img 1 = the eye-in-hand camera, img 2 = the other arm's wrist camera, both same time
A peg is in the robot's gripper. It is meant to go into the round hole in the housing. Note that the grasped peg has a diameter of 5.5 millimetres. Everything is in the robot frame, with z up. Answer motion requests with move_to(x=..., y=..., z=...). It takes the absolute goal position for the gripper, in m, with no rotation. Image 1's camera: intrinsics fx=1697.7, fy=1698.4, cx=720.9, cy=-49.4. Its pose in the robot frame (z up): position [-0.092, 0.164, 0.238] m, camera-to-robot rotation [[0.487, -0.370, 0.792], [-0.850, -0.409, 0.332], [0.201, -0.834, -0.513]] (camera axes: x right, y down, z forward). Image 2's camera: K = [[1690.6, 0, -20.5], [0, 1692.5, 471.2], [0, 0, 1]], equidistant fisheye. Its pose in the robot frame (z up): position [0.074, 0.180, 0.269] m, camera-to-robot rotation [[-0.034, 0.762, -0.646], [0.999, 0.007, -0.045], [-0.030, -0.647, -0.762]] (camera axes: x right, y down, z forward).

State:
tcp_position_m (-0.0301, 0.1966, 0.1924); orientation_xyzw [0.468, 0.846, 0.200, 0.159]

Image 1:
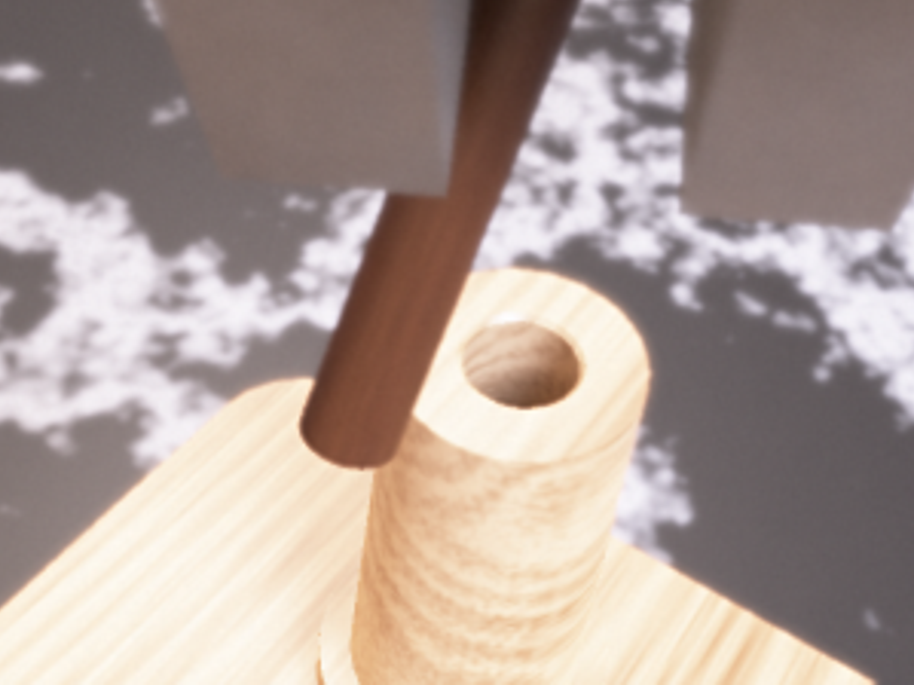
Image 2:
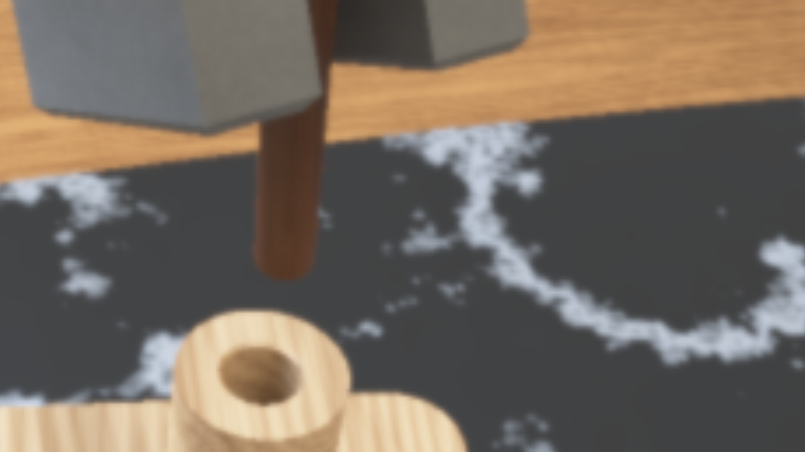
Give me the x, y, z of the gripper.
(-0.0301, 0.1966, 0.1924)

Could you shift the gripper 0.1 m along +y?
move_to(x=-0.0301, y=0.2966, z=0.1924)

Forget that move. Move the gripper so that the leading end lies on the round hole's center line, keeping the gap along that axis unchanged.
move_to(x=-0.0176, y=0.1937, z=0.1924)
